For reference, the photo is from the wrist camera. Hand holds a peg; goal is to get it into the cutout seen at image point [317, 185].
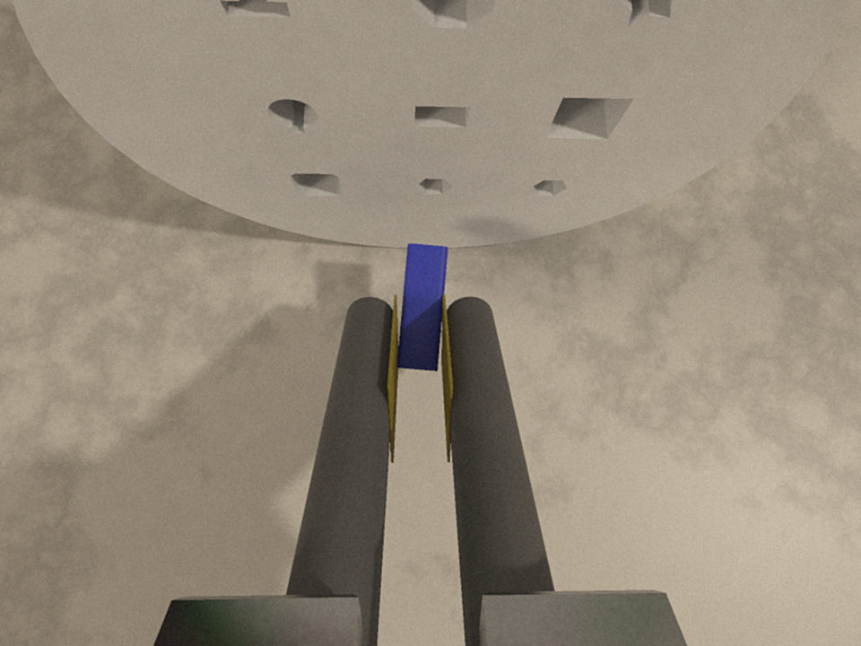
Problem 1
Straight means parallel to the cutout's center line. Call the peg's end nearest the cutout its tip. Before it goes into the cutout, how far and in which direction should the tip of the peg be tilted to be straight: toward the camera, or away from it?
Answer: 9° away from the camera
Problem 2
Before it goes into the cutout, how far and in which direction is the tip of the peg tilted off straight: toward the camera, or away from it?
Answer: 9° toward the camera
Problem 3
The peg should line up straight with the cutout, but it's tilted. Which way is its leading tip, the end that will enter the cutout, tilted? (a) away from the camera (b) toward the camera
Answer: b
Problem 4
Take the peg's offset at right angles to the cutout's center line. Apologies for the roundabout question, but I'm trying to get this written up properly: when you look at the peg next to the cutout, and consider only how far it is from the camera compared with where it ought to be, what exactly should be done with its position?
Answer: Move it closer to the camera
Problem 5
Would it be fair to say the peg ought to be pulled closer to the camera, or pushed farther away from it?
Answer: pulled
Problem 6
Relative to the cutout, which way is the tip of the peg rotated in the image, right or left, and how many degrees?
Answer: Right, 4 degrees
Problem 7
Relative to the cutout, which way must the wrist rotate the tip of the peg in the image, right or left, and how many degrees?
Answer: Left, 4 degrees
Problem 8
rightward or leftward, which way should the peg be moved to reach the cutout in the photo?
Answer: leftward
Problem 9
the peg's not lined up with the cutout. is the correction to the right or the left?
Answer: to the left
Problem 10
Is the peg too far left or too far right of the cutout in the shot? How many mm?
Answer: Right, 29 mm
